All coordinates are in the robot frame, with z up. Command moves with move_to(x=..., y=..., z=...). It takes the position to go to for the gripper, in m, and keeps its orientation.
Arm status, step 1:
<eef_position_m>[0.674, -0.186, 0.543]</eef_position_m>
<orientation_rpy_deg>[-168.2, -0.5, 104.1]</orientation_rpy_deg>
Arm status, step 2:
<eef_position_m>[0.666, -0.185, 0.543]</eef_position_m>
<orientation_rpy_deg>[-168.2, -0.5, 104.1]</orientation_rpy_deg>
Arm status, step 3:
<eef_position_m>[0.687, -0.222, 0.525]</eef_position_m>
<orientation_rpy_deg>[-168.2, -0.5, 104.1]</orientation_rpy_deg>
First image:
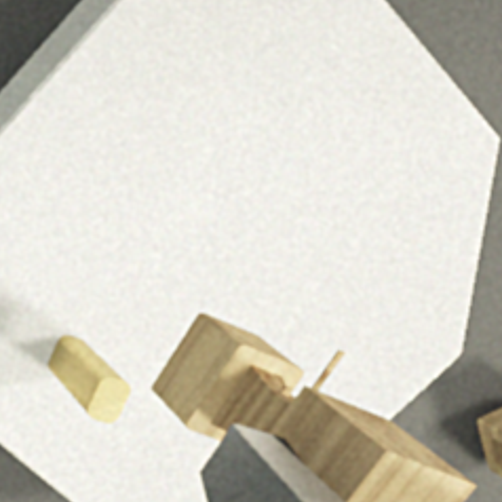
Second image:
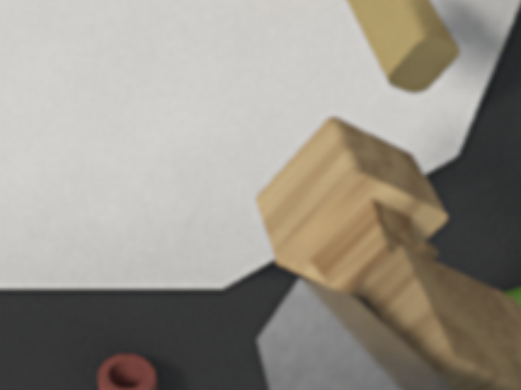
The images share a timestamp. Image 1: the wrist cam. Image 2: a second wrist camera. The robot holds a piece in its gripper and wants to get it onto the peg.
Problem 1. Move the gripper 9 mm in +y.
move_to(x=0.687, y=-0.213, z=0.525)

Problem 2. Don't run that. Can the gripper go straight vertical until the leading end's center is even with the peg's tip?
move_to(x=0.687, y=-0.222, z=0.517)
